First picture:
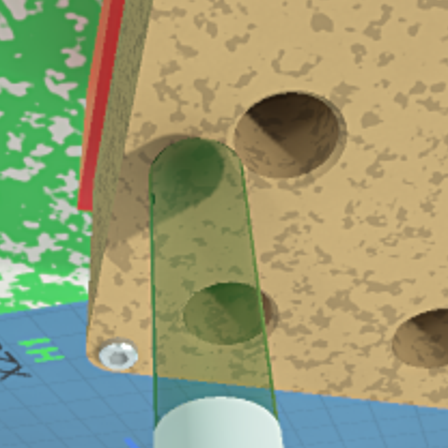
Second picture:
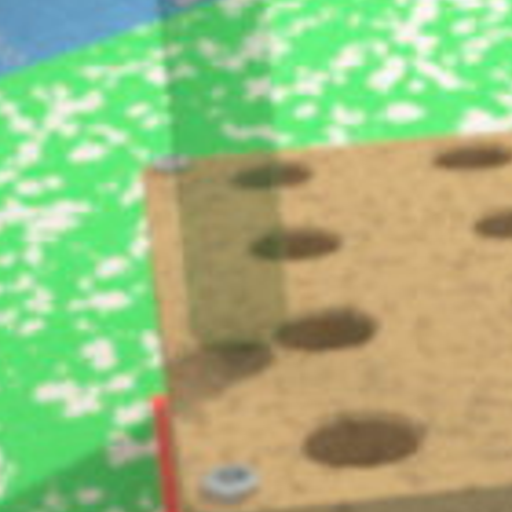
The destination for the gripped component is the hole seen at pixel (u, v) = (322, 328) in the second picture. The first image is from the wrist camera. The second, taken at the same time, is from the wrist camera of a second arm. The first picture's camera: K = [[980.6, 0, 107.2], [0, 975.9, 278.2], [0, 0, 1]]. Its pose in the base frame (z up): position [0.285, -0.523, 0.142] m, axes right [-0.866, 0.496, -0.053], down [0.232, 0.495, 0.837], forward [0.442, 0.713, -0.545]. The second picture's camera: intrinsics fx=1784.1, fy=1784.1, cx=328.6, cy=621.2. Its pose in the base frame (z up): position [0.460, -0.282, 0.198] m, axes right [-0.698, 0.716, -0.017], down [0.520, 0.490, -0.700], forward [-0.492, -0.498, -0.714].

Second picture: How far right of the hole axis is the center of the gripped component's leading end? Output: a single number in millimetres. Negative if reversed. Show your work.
Tip at (240, 336), hole at (322, 328)
Gap along the axis ≈ 2.4 mm
Pushed straight in, it lands at (241, 352)
Its miss has a component of 82.2 px left
Scale that way ≈ 7.37 px/mm
Offset = 82.2 / 7.37 = 11.2 mm
Final answer: -11.2
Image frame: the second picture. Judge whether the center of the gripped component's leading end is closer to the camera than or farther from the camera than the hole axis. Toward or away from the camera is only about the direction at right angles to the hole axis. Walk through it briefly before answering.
The second picture: tip at (240, 336), hole at (322, 328)
The first picture: tip at (195, 172), hole at (286, 141)
Let g be the gap along the axis, d the offset away from the second picture's camera, and s the offset to the right in the second picture
s ≈ -11.2 mm
In the second picture it looks -0.4 mm out along the axis: 0.93 g + 0.38 d + 0.01 s = -0.4
In the first picture it looks 1.5 mm out along the axis: 0.59 g - 0.71 d + 0.4 s = 1.5
Solving: g = 2.3 mm, d = -6.5 mm
Final answer: Closer
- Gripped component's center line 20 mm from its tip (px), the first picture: (203, 269)
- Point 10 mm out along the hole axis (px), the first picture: (295, 185)
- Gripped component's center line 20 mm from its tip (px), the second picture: (228, 189)
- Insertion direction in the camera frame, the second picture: [0.05, 0.85, 0.52]
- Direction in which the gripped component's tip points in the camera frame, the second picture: [0.05, 0.85, 0.52]
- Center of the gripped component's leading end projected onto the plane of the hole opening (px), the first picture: (195, 162)
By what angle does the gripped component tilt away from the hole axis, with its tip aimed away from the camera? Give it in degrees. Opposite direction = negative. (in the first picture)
0
